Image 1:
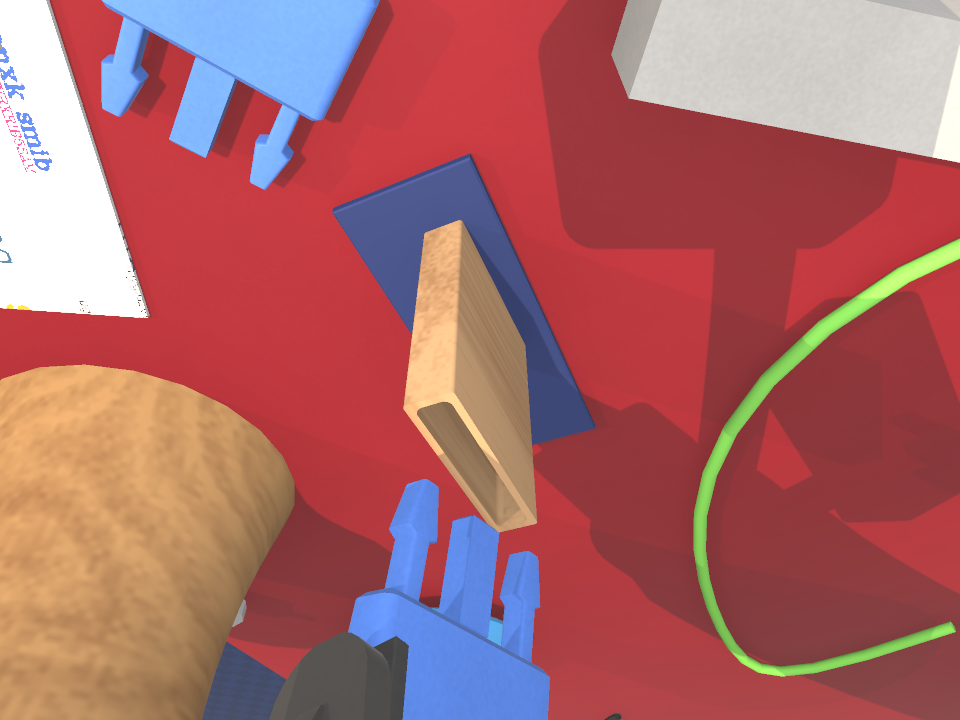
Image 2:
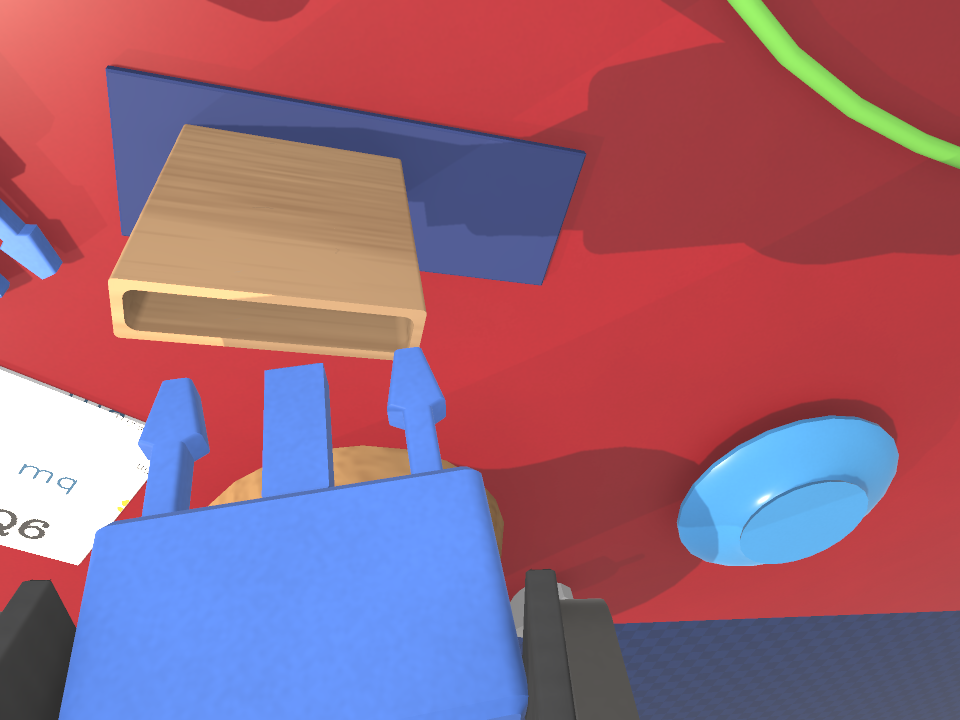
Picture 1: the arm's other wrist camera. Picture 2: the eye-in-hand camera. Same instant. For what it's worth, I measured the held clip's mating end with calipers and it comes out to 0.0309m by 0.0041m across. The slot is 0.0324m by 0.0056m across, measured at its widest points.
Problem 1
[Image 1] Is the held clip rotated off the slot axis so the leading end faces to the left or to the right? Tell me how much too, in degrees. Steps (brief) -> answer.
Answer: Leading end at [476, 524]
20 mm back along its center line: [458, 662]
If it were straight, that would be at [475, 656]
The difference has a component of 17.0 px to the left
At about 7.64 px/mm, that's 17.0 / 7.64 = 2.2 mm
Its back end leans asin(2.2 / 20) = 6° that way, so its leading end points to the right
Answer: Right, 6°
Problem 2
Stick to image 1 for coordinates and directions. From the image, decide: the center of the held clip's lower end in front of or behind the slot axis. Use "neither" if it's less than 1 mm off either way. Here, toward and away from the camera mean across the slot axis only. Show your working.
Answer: Image 1: leading end at [476, 524], slot at [476, 470]
Image 2: leading end at [297, 375], slot at [275, 323]
Let g be the gap along the axis, d the offset away from image 1's camera, and s the offset to the right in image 1
s ≈ 0.1 mm
In image 1 it looks 8.0 mm out along the axis: 0.79 g + 0.61 d = 8.0
In image 2 it looks 3.0 mm across the axis (right is positive): 0.94 d + 0.35 s = 3.0
Solving: g = 7.7 mm, d = 3.2 mm
Answer: Behind
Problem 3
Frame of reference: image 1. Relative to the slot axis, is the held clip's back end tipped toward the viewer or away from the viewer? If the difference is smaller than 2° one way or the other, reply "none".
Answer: Away
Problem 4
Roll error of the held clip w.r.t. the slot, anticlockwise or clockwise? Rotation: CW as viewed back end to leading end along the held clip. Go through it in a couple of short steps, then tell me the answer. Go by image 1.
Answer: Across its leading end, its midline runs from [466, 526] to [487, 521]
Matched to the slot, that would run from [464, 525] to [489, 522]
So it's rolled about 15° anticlockwise
Answer: Anticlockwise
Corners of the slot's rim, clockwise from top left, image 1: [413, 410], [449, 399], [528, 521], [498, 528]
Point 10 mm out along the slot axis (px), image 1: [475, 525]
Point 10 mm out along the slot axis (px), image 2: [268, 379]
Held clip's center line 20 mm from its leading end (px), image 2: [300, 540]
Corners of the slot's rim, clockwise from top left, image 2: [121, 288], [415, 318], [407, 353], [125, 329]
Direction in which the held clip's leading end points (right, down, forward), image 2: [-0.19, -0.74, 0.64]
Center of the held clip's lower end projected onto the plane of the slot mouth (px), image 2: [300, 333]
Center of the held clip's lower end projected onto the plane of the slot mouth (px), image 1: [477, 483]
